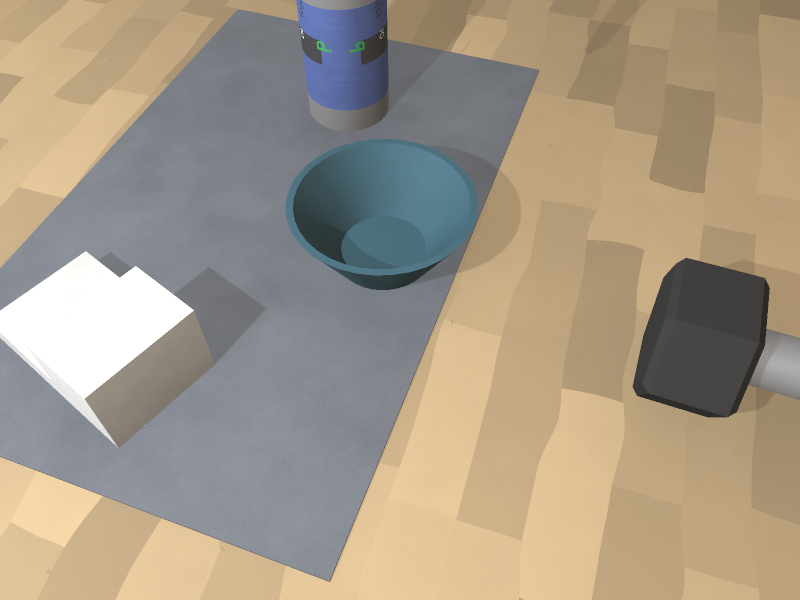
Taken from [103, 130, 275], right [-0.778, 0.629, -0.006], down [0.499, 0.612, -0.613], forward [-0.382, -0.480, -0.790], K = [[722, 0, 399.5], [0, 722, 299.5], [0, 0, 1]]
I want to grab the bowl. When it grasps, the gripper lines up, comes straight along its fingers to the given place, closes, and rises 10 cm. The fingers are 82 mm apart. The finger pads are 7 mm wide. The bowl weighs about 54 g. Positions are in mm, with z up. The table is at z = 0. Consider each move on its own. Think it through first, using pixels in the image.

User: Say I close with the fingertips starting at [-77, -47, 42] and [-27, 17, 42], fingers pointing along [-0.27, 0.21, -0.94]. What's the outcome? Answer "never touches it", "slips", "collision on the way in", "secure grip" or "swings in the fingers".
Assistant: Open fingertips: [464, 182] and [478, 323]
Their height above the table: 42 mm
Way in: clear.
Between the pads: nothing. They close 5 mm short of it.
Answer: never touches it

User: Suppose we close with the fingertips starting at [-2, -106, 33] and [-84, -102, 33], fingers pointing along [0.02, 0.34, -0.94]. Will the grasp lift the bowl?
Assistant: Open fingertips: [263, 197] and [402, 132]
Their height above the table: 33 mm
Way in: clear.
The fingers overlap it by 4 mm from their tips.
They meet a corner or a slope.
That's too steep for friction to hold.
Answer: No
